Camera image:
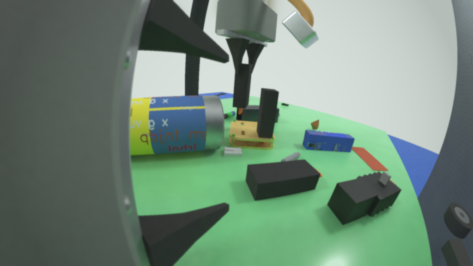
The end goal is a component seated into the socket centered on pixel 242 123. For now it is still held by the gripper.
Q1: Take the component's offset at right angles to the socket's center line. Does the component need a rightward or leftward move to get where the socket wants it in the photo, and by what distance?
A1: Rightward, 5 mm
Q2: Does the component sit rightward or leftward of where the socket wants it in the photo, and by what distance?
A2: Leftward, 5 mm
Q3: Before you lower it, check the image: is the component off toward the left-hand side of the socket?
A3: Yes
